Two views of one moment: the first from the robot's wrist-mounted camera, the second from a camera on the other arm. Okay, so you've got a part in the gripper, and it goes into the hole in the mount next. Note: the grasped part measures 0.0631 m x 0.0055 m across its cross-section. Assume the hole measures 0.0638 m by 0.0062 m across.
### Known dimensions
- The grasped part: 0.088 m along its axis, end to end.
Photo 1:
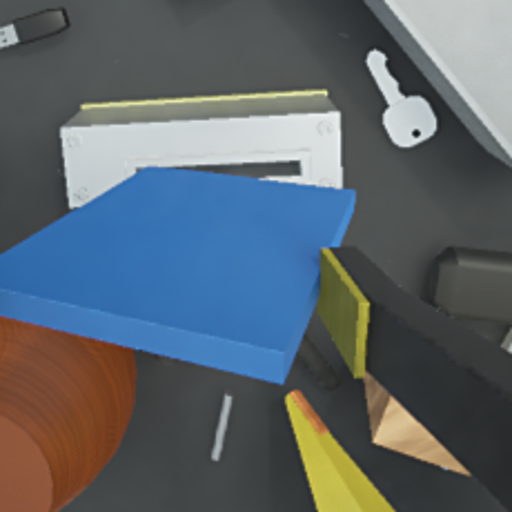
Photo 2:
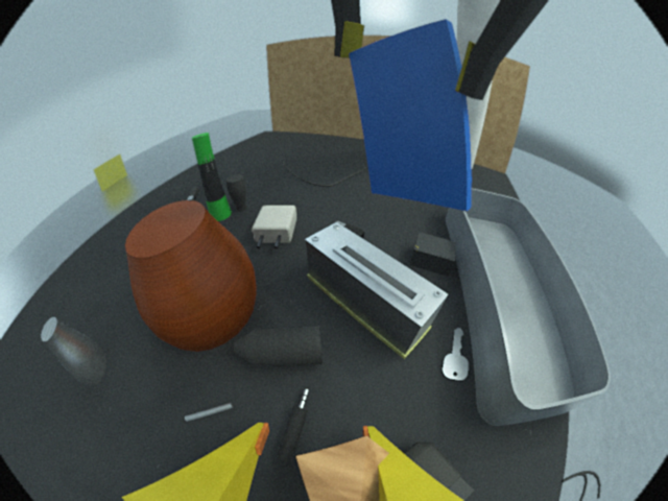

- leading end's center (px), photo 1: (245, 185)
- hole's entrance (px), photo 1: (217, 172)
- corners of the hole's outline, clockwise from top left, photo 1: (134, 168), (300, 160), (301, 176), (136, 183)
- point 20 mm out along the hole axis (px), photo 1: (215, 188)
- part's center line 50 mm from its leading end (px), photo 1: (183, 247)
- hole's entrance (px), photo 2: (376, 269)
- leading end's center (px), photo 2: (415, 199)
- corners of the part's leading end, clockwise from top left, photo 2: (371, 193), (377, 191), (470, 208), (466, 211)
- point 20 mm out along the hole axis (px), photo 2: (380, 247)
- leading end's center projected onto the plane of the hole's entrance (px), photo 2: (399, 269)
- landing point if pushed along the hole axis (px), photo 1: (242, 140)
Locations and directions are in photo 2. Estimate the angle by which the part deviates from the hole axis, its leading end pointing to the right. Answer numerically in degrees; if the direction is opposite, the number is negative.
14
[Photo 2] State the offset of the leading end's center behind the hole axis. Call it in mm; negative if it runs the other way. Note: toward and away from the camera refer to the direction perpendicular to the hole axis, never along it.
5.3
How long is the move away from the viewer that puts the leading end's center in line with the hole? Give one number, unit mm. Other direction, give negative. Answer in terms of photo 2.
-5.3
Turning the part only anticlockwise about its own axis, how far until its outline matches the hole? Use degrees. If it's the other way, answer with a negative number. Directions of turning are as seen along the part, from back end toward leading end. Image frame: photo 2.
5
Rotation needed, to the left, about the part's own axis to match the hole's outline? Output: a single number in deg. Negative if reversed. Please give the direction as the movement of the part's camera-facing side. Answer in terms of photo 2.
-5
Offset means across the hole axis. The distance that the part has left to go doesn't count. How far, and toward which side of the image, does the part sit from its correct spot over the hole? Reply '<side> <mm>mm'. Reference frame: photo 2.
right 15.0mm
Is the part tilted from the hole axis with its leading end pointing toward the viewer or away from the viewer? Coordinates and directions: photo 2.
toward
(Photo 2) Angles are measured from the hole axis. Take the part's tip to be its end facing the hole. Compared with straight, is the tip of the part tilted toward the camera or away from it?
The tip is tilted 10° toward the camera.
